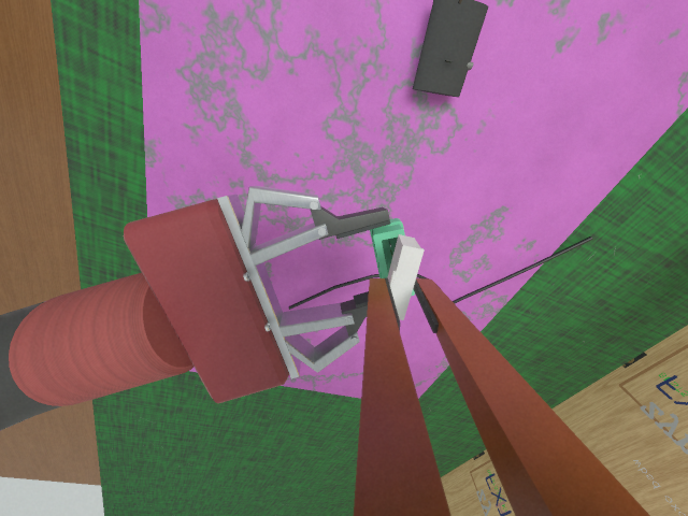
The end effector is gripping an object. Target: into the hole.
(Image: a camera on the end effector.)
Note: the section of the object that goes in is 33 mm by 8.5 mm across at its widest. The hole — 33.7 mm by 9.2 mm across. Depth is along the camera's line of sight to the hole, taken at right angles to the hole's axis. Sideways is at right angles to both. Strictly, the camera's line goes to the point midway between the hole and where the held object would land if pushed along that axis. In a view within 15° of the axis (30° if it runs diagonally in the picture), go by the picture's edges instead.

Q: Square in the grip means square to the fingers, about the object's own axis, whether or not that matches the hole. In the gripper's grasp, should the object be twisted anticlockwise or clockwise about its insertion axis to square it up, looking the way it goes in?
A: Anticlockwise

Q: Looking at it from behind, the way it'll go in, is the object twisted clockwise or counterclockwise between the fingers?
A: clockwise

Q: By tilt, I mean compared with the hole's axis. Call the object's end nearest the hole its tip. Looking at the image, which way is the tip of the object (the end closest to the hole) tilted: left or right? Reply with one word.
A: right

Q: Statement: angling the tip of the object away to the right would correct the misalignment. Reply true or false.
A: false

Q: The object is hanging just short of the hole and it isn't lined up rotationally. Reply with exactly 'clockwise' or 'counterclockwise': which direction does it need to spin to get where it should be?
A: counterclockwise

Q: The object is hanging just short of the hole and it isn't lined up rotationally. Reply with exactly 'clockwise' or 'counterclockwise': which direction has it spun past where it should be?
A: clockwise

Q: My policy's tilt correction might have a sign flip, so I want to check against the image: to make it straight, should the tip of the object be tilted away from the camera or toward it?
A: The tip should be tilted toward the camera.

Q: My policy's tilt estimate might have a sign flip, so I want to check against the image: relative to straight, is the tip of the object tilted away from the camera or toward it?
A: The tip is tilted away from the camera.

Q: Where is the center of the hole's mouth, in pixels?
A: (394,266)

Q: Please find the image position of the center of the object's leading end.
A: (398,264)

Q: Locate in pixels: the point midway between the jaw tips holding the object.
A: (399,281)

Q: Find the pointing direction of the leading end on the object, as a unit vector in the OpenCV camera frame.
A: [0.15, -0.24, 0.96]

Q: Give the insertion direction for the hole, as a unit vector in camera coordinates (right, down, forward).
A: [0.07, -0.31, 0.95]

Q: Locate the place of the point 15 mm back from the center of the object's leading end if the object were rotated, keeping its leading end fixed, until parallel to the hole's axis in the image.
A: (403,275)

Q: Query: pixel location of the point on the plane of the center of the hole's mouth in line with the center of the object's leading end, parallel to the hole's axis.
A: (397,262)
